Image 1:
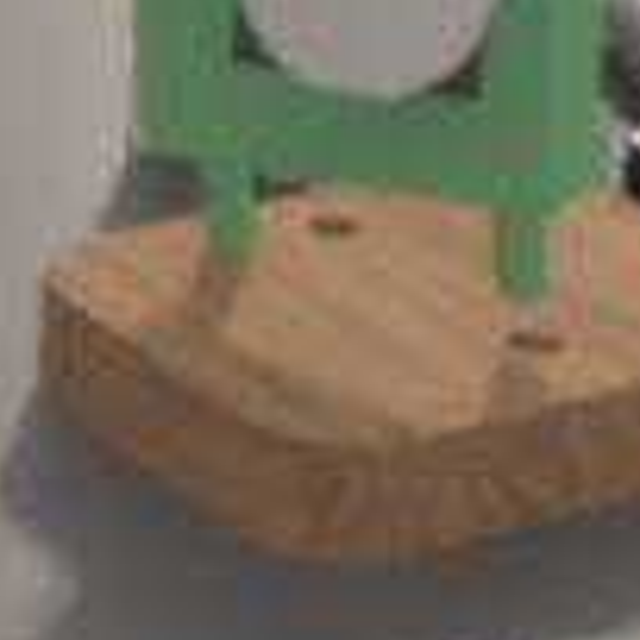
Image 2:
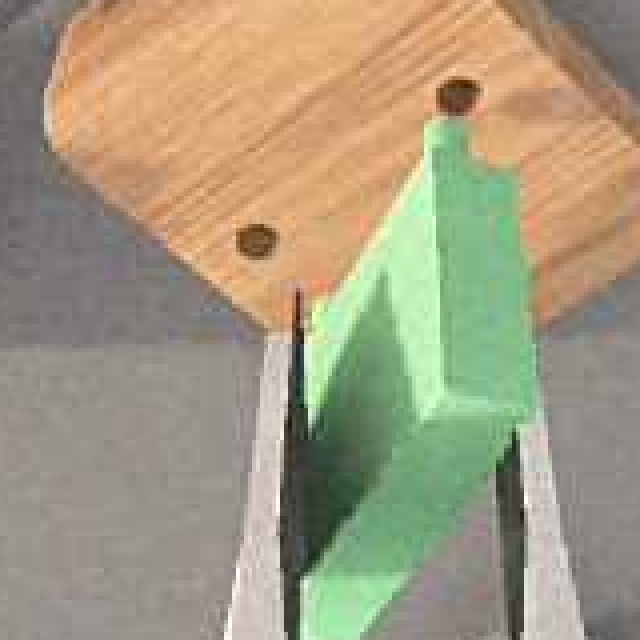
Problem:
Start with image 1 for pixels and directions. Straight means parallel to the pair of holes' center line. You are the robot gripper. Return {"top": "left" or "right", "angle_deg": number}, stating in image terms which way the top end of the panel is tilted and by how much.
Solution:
{"top": "left", "angle_deg": 7}
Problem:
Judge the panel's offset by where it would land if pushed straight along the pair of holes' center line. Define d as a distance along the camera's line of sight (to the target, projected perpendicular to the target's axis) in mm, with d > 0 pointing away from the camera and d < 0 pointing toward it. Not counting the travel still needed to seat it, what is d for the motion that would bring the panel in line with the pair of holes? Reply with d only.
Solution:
3.3
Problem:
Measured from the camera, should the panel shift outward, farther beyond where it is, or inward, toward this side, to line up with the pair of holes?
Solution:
Outward
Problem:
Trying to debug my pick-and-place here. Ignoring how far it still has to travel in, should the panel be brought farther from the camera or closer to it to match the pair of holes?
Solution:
Farther
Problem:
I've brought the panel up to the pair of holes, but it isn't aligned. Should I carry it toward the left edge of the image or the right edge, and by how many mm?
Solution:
The right edge, 5.5 mm
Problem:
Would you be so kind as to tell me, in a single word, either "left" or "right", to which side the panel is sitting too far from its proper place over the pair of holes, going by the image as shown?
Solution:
left
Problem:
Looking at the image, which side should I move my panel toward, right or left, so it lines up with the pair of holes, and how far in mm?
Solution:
Right, 5.5 mm
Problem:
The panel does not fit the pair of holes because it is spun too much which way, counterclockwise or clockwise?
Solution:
counterclockwise
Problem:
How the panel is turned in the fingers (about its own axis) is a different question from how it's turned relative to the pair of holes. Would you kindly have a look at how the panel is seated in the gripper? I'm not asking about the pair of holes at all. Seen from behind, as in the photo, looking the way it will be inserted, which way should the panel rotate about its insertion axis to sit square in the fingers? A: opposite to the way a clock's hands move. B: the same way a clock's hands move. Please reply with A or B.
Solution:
A
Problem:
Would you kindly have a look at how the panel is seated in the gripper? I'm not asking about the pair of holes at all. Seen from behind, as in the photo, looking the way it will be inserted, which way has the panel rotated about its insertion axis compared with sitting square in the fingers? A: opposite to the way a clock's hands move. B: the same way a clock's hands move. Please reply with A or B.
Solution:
B
